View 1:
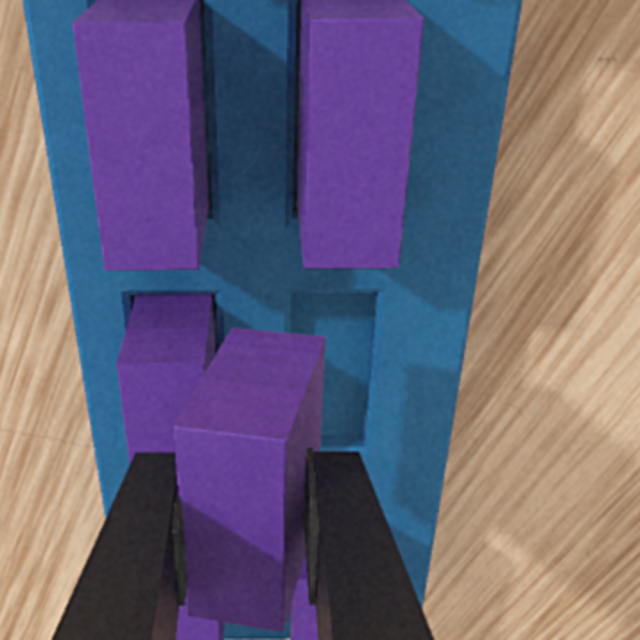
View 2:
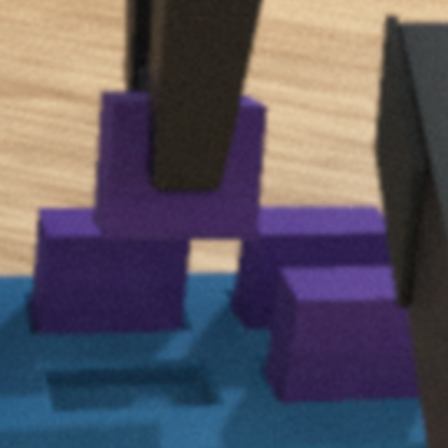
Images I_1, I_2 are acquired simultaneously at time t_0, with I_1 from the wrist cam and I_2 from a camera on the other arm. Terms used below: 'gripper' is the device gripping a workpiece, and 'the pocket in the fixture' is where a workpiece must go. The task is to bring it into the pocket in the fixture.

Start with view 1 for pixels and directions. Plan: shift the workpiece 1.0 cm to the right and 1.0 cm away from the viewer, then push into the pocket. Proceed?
No. Tilt the workpiece's back end 13° to the right and 3° away from the viewer, pivoting on its leading end. Then make that move, and slide it straight in.
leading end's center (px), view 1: (277, 425)
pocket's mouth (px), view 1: (330, 378)
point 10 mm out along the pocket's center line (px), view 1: (334, 406)
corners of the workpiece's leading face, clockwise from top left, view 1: (232, 326), (325, 335), (317, 511), (236, 500)
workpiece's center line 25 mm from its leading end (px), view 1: (237, 523)
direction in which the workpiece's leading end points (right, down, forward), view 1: [0.23, -0.58, 0.78]
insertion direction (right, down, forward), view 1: [0.01, -0.61, 0.79]
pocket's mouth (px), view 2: (130, 383)
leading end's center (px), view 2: (174, 232)
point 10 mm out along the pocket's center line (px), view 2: (134, 341)
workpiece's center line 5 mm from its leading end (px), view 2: (175, 208)
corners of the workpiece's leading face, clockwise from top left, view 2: (92, 223), (238, 225), (257, 241), (104, 239)
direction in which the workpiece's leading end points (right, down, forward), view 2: [-0.07, 0.99, 0.14]
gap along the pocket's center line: 2.9 cm
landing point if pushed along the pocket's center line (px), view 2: (160, 354)
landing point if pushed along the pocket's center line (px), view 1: (275, 337)
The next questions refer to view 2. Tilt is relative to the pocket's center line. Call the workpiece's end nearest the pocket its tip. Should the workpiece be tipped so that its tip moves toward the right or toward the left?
Its tip should move toward the left.
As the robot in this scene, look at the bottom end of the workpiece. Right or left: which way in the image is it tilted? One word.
right
